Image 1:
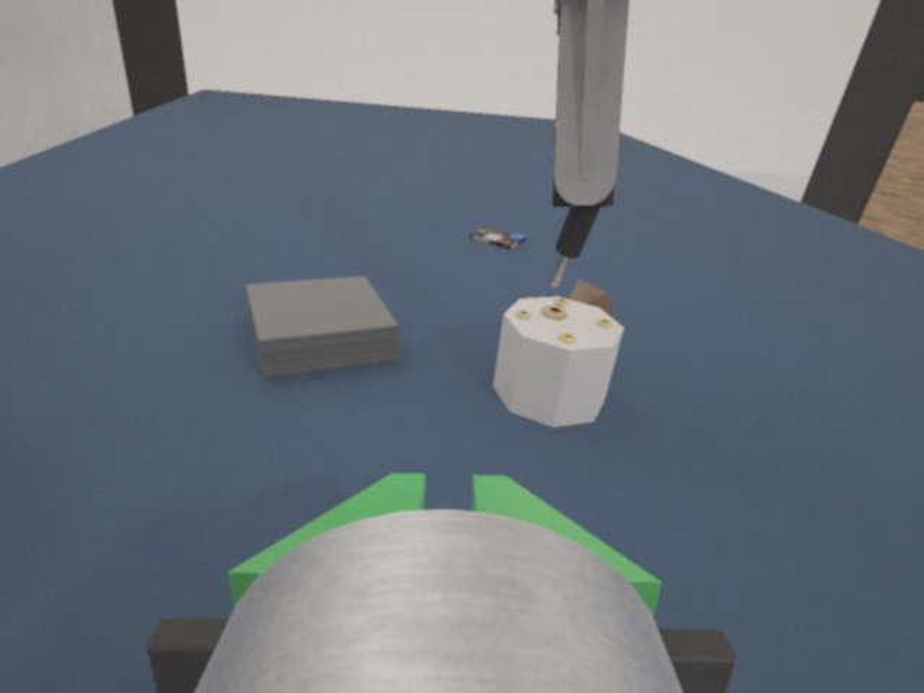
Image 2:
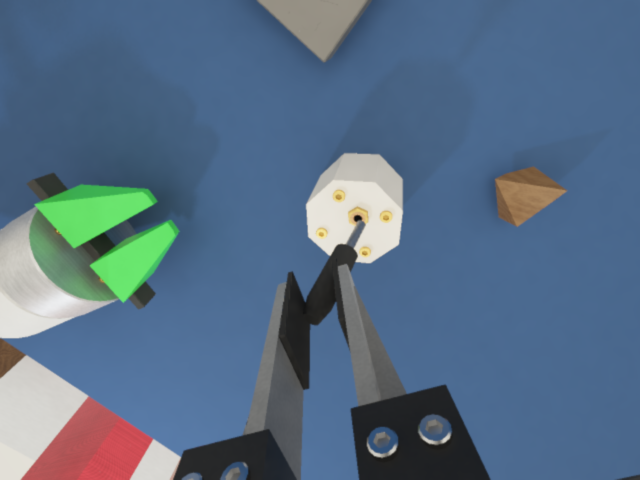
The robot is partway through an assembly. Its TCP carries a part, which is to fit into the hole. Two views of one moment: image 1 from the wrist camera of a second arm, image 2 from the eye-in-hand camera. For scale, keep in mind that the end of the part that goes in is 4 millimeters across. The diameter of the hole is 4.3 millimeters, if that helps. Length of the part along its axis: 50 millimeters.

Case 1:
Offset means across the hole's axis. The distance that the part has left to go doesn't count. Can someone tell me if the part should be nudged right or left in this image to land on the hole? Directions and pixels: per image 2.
It should be nudged left.

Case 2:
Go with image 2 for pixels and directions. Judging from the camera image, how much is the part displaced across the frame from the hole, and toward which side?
2.2 mm toward the right

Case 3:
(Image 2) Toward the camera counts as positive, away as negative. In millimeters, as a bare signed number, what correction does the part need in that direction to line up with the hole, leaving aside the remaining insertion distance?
-3.7

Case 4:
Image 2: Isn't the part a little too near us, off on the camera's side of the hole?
Yes

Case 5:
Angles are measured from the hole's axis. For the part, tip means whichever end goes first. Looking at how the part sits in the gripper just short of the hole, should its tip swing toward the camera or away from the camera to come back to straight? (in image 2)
Its tip should swing 15° away from the camera.

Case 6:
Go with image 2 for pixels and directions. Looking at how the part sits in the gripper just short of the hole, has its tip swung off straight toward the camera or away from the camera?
Its tip has swung 15° toward the camera.

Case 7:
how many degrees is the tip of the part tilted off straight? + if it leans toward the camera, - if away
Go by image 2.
+15°

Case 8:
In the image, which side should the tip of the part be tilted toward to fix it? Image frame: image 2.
Left

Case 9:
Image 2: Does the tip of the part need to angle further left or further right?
Further left
